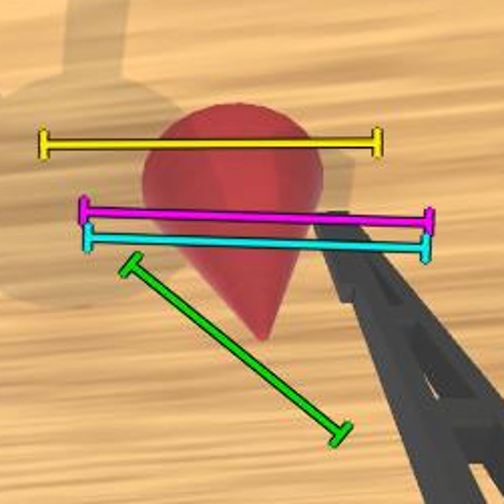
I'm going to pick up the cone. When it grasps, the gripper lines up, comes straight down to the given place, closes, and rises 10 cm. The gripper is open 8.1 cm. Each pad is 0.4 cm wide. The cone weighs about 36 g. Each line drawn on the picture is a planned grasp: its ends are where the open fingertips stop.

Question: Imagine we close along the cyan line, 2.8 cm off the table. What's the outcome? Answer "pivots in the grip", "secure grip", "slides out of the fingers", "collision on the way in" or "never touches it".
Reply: secure grip
